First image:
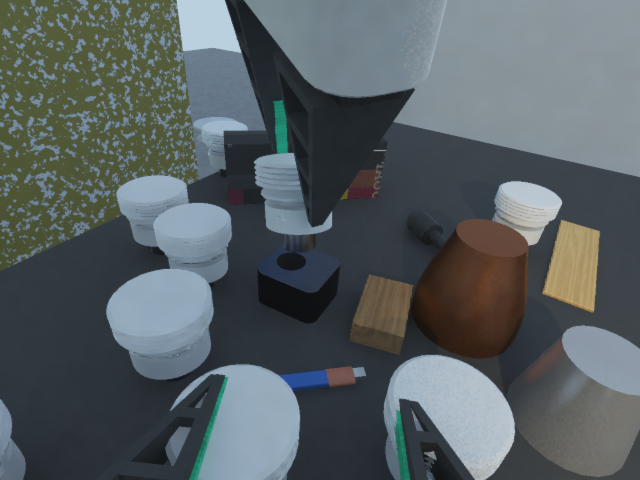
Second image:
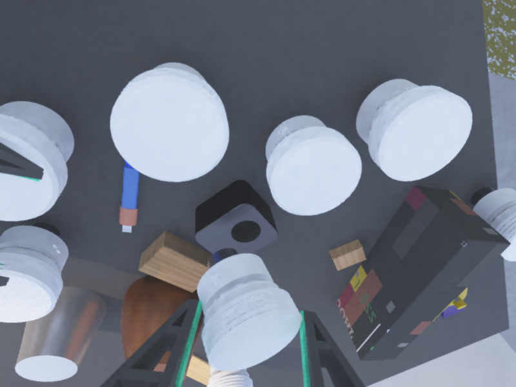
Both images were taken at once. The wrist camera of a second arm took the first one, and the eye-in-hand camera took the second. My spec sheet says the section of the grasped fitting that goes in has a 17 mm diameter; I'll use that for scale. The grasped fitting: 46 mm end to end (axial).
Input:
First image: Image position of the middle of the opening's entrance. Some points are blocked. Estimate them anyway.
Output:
(291, 261)

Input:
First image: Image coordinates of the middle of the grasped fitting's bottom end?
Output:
(299, 246)

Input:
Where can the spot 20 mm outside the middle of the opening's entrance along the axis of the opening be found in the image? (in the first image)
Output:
(292, 232)

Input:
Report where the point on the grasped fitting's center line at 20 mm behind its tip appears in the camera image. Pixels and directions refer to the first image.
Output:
(298, 209)

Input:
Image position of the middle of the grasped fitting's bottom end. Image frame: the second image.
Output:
(223, 259)

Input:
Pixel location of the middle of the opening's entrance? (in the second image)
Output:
(246, 231)

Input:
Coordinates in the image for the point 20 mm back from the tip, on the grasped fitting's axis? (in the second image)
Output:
(236, 291)

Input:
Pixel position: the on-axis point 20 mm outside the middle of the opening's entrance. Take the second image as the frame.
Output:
(251, 258)

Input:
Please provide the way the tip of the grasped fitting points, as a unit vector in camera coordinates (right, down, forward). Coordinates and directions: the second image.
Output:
[-0.39, -0.58, 0.71]

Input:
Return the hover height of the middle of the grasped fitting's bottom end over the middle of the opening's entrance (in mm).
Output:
20

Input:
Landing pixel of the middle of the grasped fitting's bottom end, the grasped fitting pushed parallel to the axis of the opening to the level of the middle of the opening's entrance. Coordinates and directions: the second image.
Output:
(220, 232)

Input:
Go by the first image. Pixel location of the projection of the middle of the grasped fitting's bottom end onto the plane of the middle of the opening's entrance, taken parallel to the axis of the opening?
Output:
(298, 276)

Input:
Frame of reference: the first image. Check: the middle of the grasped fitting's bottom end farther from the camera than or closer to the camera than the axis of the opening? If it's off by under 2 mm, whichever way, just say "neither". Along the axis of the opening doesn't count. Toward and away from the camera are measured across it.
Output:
closer

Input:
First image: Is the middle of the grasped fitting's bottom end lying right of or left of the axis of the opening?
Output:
right

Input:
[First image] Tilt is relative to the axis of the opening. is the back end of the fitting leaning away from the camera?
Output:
yes

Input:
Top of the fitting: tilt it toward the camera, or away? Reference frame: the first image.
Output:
Toward
